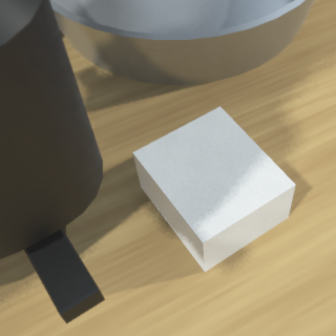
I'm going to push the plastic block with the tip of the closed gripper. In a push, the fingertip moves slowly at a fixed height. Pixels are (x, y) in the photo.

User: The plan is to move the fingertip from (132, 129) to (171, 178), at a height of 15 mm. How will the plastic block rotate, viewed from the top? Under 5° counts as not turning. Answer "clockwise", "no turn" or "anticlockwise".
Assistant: anticlockwise
